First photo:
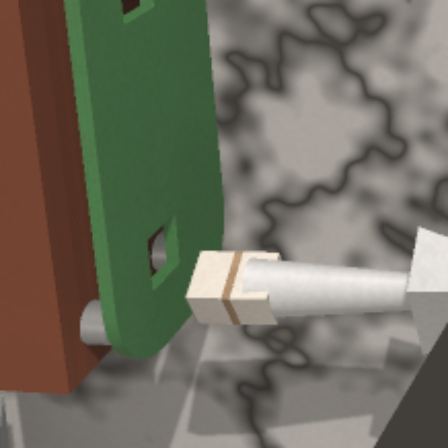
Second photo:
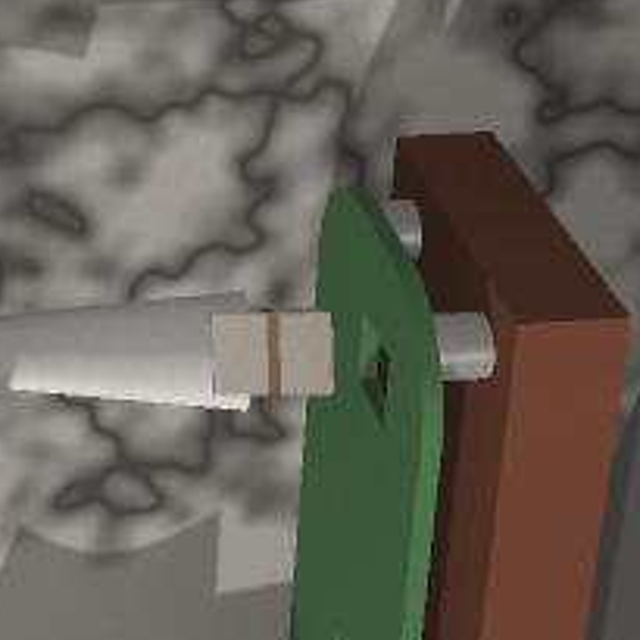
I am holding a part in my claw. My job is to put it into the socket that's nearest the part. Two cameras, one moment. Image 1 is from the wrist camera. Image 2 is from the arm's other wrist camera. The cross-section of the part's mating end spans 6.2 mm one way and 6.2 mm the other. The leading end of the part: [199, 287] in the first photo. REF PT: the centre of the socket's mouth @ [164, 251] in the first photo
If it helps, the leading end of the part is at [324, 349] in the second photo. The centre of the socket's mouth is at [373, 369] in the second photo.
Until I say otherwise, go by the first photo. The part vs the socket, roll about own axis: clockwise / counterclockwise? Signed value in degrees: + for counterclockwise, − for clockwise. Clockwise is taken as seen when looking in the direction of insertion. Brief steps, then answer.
Across its tip, its midline runs from [191, 310] to [206, 264]
Matched to the socket, that would run from [189, 301] to [208, 273]
So it's rolled about 30° counterclockwise
=> 30
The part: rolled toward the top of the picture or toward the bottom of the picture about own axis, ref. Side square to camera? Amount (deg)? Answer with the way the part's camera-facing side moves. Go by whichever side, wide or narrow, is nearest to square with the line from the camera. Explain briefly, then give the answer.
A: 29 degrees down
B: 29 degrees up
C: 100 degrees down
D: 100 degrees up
Across its tip, its midline runs from [191, 310] to [206, 264]
Square to the camera, that would run from [195, 314] to [202, 260]
So it's rolled about 29° toward the top of the picture
=> B
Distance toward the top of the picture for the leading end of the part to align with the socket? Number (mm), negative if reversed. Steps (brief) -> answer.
Tip at [199, 287], socket at [164, 251]
Gap along the axis ≈ 4.9 mm
Pushed straight in, it lands at [160, 285]
Its miss has a component of 33.6 px toward the bottom of the picture
Scale that way ≈ 8.69 px/mm
Offset = 33.6 / 8.69 = 3.9 mm
=> 3.9
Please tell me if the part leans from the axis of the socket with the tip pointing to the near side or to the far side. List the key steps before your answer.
Tip at [199, 287]
20 mm back along its center line: [366, 290]
If it were straight, that would be at [362, 295]
The difference has a component of 3.9 px to the far side
At about 2.53 px/mm, that's 3.9 / 2.53 = 1.5 mm
Its back end leans asin(1.5 / 20) = 4° that way, so its tip points to the near side
=> near side
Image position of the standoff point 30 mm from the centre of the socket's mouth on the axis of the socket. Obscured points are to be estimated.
[407, 264]
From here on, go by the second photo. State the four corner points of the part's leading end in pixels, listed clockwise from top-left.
[315, 307], [331, 312], [334, 394], [317, 385]
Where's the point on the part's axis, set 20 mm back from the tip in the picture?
[75, 351]
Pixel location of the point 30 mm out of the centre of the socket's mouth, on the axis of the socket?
[9, 395]
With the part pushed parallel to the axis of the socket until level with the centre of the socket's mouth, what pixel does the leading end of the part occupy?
[383, 345]
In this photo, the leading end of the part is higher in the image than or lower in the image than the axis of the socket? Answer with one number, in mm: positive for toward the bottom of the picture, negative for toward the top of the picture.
-1.8
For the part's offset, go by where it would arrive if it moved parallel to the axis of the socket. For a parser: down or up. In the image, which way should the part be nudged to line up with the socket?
down
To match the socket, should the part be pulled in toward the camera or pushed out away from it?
Pushed out
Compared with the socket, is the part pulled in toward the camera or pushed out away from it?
Pulled in
